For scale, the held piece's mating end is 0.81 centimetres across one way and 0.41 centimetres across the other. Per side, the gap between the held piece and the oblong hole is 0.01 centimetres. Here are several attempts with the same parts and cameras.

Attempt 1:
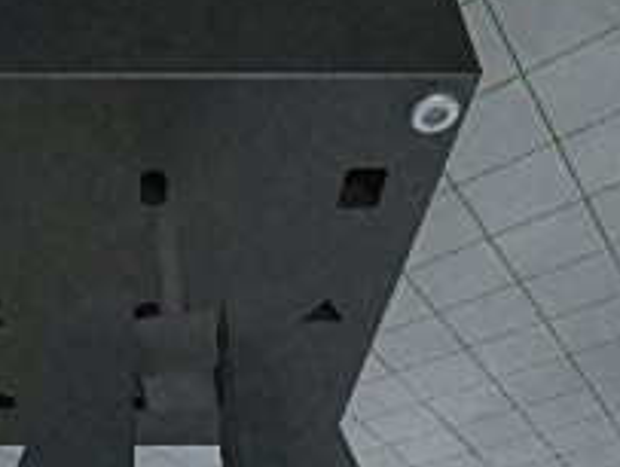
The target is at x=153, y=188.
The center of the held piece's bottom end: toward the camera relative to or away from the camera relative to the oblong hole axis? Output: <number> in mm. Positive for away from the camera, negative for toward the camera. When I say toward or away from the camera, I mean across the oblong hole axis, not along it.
0.7
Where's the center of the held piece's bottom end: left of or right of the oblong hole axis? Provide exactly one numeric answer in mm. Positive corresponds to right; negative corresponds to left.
2.1
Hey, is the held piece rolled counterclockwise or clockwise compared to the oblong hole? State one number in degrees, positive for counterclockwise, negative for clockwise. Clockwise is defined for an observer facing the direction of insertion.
8
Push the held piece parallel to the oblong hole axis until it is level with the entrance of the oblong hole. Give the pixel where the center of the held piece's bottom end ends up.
x=166, y=191
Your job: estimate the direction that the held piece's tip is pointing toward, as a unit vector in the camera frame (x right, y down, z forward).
[-0.04, -0.83, 0.55]

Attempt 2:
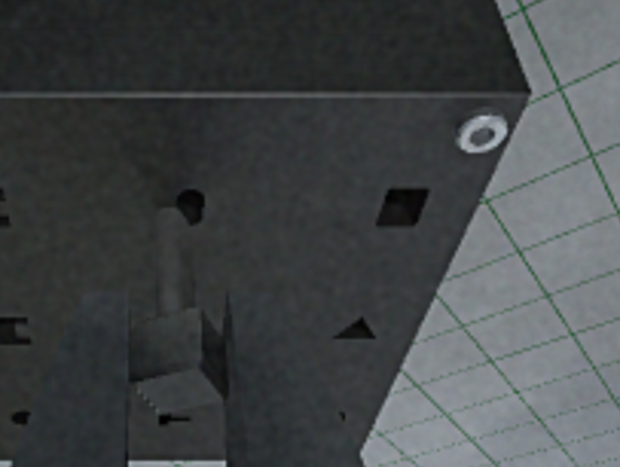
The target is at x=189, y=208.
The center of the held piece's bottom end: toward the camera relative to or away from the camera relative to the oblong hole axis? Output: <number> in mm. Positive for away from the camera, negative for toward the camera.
0.8
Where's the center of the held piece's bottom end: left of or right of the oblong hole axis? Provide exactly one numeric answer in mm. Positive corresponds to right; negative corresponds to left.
-2.5
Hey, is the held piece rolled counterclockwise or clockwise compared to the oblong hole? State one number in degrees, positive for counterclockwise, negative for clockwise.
25
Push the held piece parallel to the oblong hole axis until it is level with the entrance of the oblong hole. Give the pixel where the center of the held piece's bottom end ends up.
x=173, y=212
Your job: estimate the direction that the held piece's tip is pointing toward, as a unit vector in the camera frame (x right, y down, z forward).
[0.00, -0.82, 0.57]

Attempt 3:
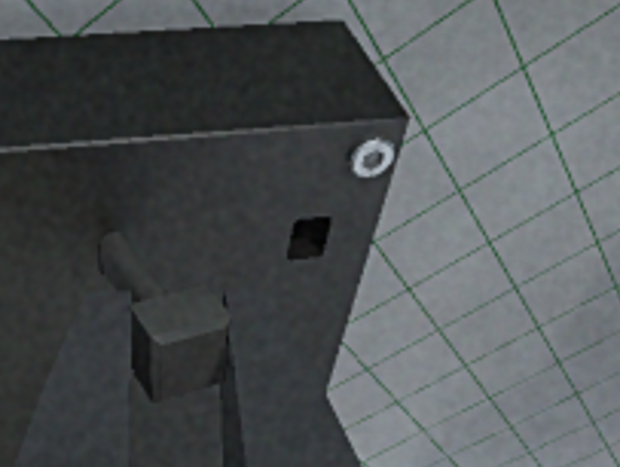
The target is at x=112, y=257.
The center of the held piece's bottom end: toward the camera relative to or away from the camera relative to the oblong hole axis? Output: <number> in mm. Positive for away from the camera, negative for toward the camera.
-1.5
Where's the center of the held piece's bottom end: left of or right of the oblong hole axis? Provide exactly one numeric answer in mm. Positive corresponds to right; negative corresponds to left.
0.3
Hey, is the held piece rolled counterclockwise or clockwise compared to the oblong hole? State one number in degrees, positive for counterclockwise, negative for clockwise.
0
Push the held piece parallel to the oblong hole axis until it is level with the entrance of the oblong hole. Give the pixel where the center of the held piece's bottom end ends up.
x=112, y=250
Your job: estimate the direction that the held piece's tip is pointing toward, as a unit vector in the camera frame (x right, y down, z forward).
[-0.37, -0.55, 0.75]

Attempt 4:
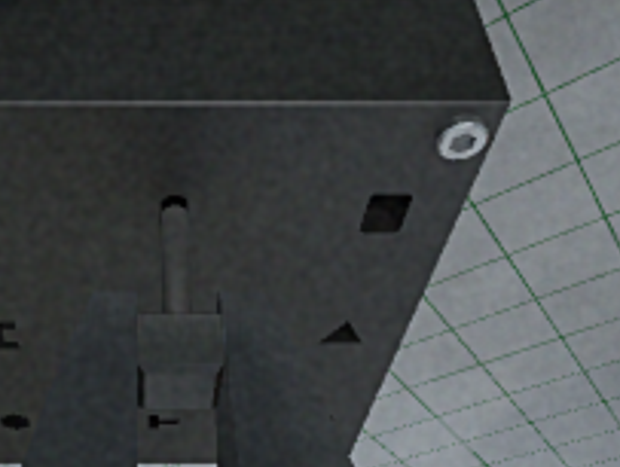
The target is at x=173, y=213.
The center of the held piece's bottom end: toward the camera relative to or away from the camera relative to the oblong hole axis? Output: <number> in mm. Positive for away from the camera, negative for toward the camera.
0.0
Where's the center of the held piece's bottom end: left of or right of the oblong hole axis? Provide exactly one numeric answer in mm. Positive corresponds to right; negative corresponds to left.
0.0
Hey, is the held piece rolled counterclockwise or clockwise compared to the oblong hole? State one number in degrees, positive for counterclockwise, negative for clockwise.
0
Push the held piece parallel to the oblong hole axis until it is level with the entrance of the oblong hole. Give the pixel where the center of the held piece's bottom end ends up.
x=173, y=213
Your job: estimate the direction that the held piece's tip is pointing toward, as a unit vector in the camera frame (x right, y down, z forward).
[0.00, -0.82, 0.57]

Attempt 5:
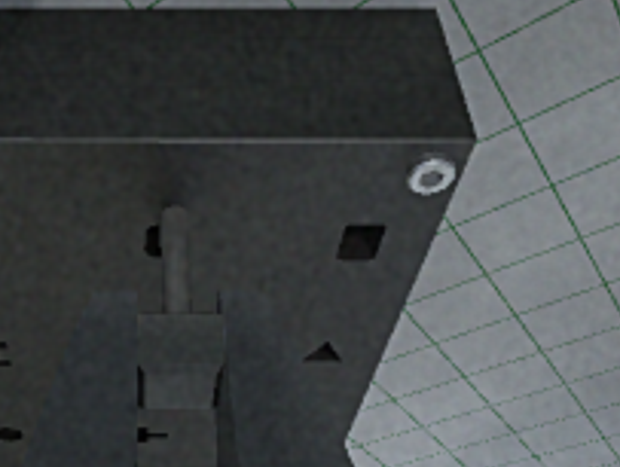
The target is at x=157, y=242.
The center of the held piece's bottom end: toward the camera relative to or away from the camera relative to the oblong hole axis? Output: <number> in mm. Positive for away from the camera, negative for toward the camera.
-6.7
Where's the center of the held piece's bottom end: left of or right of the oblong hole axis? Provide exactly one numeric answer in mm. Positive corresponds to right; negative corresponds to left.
2.7
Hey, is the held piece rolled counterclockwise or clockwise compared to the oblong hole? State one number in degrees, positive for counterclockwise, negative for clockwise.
0
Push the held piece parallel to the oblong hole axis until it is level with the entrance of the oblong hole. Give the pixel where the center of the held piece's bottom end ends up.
x=174, y=213
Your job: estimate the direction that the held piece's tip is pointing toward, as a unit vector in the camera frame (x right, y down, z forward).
[0.00, -0.82, 0.57]

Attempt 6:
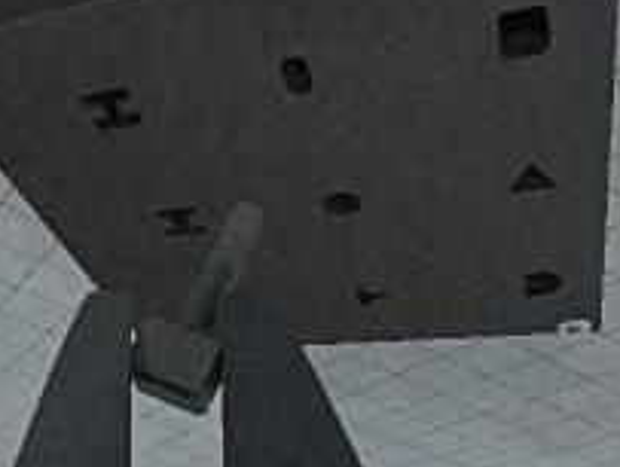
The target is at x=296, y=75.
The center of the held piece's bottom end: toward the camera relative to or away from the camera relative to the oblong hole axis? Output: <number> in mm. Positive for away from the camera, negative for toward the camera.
1.9
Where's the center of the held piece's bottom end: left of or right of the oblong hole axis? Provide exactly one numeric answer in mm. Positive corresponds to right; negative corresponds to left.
-4.6
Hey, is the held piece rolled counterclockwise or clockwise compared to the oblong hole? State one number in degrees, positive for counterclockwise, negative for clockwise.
-17
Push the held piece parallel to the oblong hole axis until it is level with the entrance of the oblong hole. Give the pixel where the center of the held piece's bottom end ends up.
x=266, y=82
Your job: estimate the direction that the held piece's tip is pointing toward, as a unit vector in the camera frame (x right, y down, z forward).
[0.43, -0.87, 0.23]

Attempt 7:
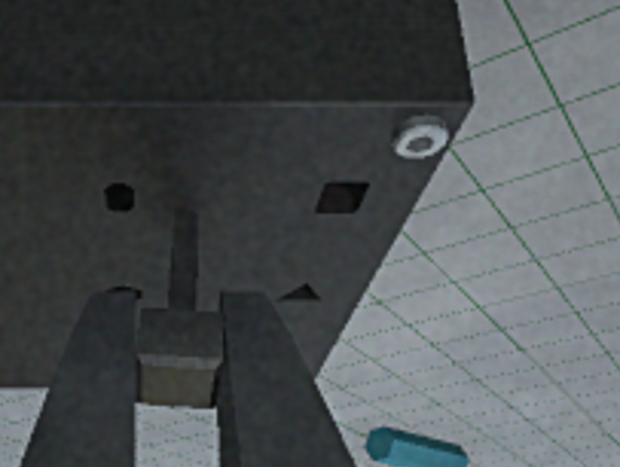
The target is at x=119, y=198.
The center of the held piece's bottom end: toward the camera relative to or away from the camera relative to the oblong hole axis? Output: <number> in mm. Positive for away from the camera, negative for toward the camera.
7.3
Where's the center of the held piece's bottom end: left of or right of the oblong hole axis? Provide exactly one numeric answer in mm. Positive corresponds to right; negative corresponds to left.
10.2
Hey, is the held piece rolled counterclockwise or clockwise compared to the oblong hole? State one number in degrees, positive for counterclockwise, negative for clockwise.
0
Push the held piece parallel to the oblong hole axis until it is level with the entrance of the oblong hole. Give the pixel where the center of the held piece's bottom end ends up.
x=186, y=222
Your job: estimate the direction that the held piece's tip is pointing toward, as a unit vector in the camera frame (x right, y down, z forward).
[0.08, -0.78, 0.62]

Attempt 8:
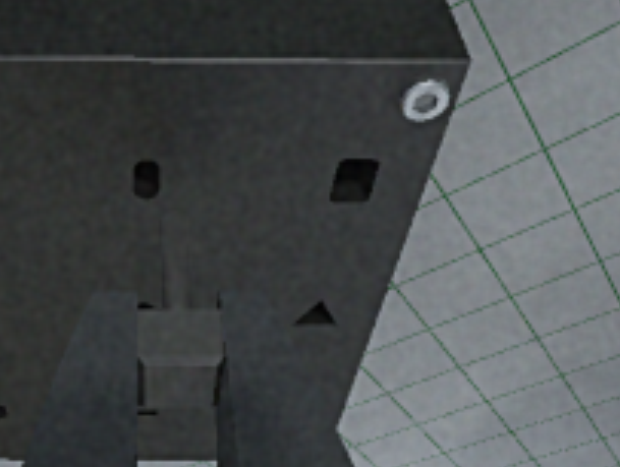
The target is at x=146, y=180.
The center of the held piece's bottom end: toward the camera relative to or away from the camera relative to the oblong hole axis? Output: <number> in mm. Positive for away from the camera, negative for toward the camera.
3.4
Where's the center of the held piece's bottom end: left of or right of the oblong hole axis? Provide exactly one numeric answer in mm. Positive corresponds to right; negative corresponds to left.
4.1
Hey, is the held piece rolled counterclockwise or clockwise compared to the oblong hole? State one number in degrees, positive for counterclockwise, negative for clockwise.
1
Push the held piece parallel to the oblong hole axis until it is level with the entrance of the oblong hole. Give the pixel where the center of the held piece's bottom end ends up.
x=172, y=195
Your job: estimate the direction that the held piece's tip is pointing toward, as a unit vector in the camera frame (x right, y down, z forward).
[0.00, -0.77, 0.64]
